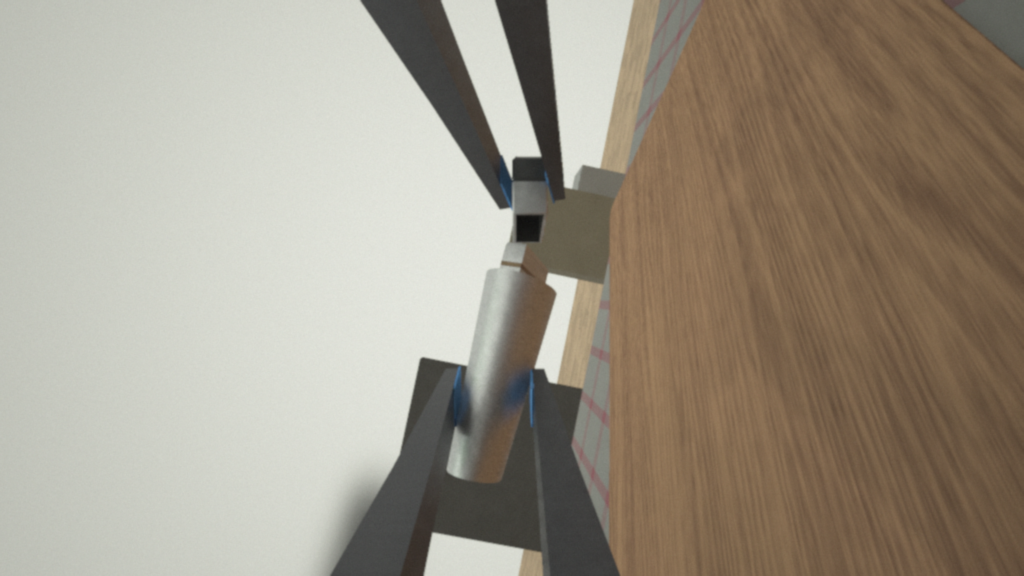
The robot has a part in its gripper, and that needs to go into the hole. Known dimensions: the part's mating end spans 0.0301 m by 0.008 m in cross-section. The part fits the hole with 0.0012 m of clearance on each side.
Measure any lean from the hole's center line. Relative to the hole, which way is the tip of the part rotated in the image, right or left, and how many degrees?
Right, 14 degrees
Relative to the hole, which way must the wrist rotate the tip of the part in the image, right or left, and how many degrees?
Left, 14 degrees
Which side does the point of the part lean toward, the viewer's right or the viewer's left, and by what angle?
The viewer's right, 14°
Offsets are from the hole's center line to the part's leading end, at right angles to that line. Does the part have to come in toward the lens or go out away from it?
out
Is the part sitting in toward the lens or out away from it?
in
